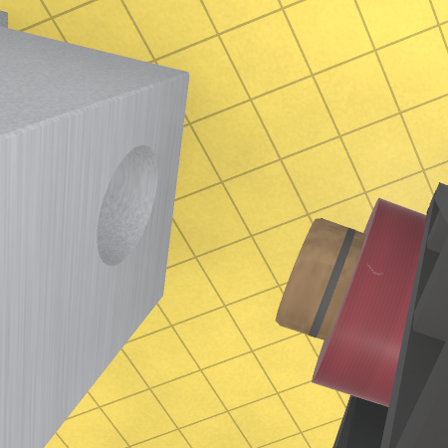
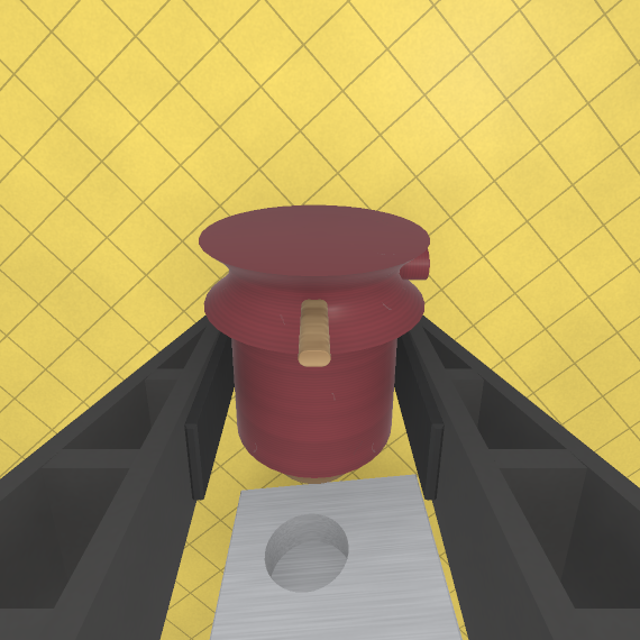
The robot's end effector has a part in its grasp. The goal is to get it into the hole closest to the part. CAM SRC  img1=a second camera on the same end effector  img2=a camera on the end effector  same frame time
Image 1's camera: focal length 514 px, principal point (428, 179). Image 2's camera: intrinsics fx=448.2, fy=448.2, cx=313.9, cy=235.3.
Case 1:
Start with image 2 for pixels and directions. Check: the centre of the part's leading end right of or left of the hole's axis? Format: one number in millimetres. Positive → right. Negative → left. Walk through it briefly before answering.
Leading end at (314, 449), hole at (306, 549)
Gap along the axis ≈ 28.1 mm
Pushed straight in, it lands at (328, 551)
Its miss has a component of 21.4 px right
Scale that way ≈ 4.27 px/mm
Offset = 21.4 / 4.27 = 5.0 mm
Final answer: +5.0
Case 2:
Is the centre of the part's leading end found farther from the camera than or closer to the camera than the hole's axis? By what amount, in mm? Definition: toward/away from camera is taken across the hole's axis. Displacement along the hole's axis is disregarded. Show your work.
Image 2: leading end at (314, 449), hole at (306, 549)
Image 1: leading end at (296, 268), hole at (130, 204)
Let g be the gap along the axis, d the offset away from image 2's camera, and s the offset to the right in image 2
s ≈ 5.0 mm
In image 2 it looks 17.4 mm out along the axis: 0.67 g + 0.75 d - 0.02 s = 17.4
In image 1 it looks 26.8 mm out along the axis: 0.94 g + 0.29 d + 0.2 s = 26.8
Solving: g = 28.0 mm, d = -1.6 mm
Final answer: 1.6 mm closer
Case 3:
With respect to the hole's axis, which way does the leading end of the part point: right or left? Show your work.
Leading end at (314, 449)
50 mm back along its center line: (314, 232)
If it were straight, that would be at (283, 229)
The difference has a component of 28.4 px right
At about 5.27 px/mm, that's 28.4 / 5.27 = 5.4 mm
Its tail end leans asin(5.4 / 50) = 6° that way, so its leading end points left
Final answer: left
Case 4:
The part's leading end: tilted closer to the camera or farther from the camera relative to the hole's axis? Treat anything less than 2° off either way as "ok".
farther
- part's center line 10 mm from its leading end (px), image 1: (351, 287)
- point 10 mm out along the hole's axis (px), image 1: (193, 217)
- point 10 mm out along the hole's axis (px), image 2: (301, 515)
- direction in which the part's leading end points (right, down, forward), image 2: [0.00, 0.95, 0.31]
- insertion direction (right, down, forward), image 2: [0.12, 0.96, 0.24]
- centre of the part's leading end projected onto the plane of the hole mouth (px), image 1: (125, 235)
